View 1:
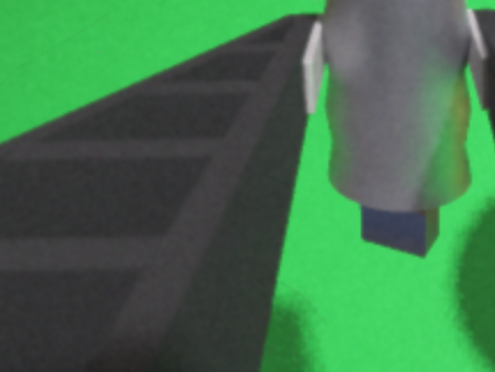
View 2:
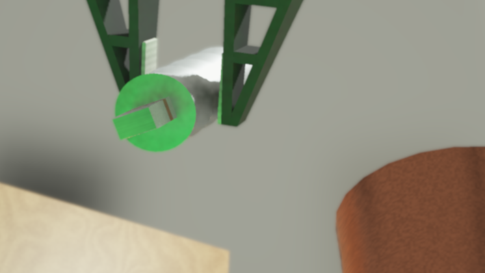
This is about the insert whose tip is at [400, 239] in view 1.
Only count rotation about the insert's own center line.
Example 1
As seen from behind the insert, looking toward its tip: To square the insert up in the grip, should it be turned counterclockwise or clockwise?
Counterclockwise
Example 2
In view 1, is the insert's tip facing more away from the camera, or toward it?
Away
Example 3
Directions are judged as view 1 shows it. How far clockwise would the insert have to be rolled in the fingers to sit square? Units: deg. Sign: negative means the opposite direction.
-25.5
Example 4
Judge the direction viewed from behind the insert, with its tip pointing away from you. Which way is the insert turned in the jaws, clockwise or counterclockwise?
Clockwise
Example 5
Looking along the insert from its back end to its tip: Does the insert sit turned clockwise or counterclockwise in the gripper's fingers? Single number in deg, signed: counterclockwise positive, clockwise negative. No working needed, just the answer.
-25.5
